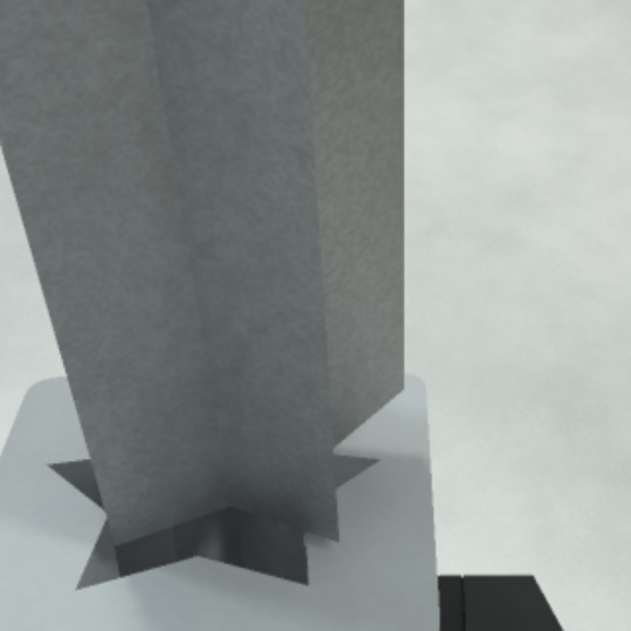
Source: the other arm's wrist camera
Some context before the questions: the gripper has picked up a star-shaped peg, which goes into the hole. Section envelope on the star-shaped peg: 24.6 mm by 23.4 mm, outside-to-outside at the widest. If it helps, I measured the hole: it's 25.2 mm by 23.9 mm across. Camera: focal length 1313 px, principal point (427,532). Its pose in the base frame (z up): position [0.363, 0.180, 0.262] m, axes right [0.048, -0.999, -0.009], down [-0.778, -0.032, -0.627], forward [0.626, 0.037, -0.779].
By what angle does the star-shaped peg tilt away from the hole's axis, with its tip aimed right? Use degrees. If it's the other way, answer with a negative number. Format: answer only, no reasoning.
2
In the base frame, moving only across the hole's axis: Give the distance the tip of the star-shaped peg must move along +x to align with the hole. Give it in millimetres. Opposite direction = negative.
-3.0
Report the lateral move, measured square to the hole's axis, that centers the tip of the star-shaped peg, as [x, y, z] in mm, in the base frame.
[-3.0, 1.9, 0.7]
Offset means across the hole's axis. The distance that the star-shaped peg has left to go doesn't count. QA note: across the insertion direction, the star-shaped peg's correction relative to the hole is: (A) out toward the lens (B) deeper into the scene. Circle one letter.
A
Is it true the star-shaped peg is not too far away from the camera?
No
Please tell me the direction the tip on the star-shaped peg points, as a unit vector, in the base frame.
[0.01, 0.02, -1.00]
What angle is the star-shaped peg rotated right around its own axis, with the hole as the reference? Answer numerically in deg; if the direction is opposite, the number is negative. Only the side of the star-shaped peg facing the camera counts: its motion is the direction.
0
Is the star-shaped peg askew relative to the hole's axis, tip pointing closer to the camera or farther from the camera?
farther
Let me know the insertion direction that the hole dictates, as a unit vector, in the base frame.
[-0.23, 0.00, -0.97]
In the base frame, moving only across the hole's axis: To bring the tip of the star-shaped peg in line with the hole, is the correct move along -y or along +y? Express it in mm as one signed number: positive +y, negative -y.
1.9
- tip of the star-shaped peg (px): (236,430)
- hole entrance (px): (208,493)
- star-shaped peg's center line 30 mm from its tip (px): (181,61)
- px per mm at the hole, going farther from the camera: 8.0
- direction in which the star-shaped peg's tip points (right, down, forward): [-0.01, 0.61, 0.79]
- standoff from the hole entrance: 3.6 mm
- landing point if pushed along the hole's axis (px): (240,470)
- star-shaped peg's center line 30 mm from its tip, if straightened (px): (193,4)
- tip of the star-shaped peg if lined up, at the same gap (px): (203,453)
